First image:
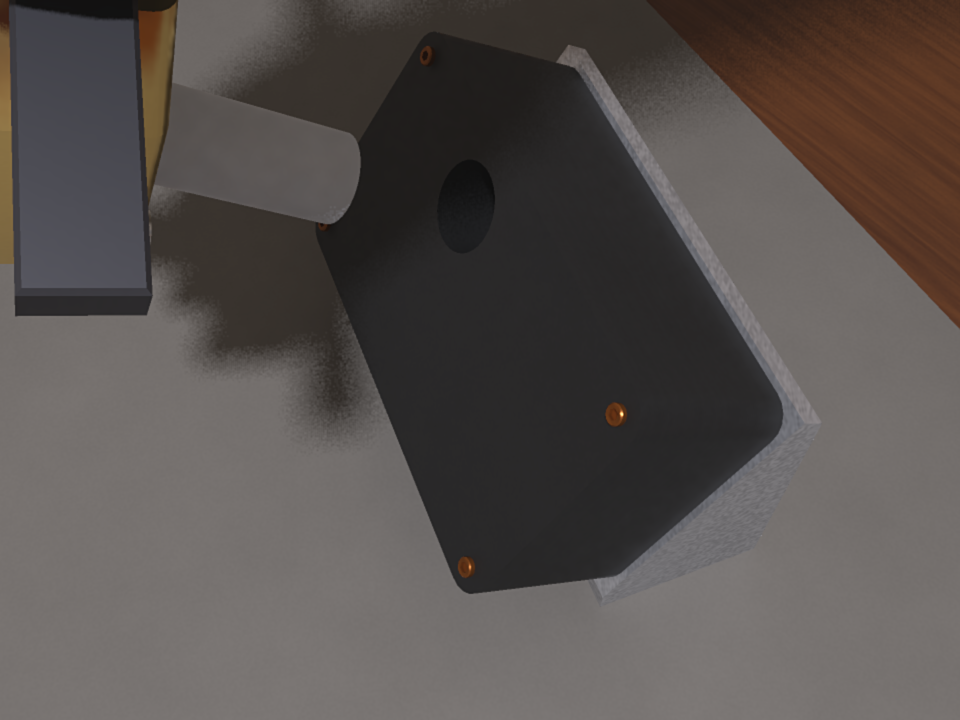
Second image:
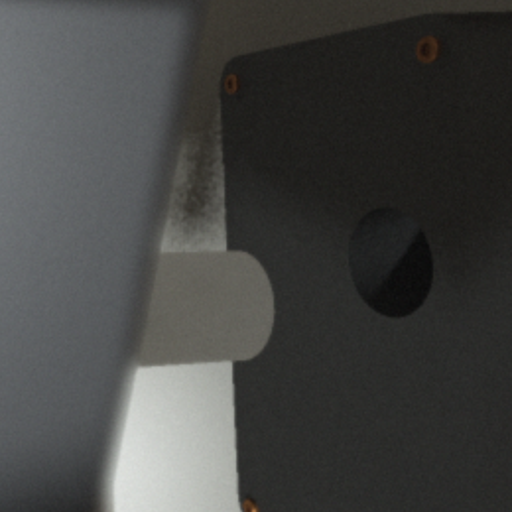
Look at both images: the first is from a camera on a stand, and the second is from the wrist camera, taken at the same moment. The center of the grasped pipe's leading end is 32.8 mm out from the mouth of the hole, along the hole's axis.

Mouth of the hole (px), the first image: (465, 206)
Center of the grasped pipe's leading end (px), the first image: (335, 178)
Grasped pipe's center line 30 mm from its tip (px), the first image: (174, 136)
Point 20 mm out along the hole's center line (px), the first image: (380, 194)
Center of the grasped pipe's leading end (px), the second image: (237, 305)
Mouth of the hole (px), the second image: (388, 262)
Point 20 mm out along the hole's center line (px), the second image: (288, 276)
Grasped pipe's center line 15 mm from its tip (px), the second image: (151, 309)
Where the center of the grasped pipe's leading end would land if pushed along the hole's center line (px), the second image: (409, 279)
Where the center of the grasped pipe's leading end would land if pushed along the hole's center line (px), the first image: (480, 199)

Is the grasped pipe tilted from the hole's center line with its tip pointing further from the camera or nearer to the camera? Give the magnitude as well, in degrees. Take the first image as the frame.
Nearer, 3°

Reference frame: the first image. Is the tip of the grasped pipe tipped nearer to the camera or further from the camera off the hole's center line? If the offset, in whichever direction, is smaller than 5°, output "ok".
ok

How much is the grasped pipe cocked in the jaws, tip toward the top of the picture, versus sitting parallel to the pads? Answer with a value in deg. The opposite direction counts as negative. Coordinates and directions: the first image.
-4

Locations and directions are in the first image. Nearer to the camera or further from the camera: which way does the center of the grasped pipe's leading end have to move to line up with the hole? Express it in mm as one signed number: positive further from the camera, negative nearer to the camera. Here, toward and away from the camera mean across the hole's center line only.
4.7

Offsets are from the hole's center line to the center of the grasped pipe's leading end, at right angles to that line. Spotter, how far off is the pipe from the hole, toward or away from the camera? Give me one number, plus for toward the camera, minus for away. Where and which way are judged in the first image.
+4.7 mm

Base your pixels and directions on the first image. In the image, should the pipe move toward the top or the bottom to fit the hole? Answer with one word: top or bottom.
bottom

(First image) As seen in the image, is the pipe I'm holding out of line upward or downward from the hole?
upward

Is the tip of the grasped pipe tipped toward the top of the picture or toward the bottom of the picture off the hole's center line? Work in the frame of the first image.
Down

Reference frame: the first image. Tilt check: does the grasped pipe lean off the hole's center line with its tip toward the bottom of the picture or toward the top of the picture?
Down

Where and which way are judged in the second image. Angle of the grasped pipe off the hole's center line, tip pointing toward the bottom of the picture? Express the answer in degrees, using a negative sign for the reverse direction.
5

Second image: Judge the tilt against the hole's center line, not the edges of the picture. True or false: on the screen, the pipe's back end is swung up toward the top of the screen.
True
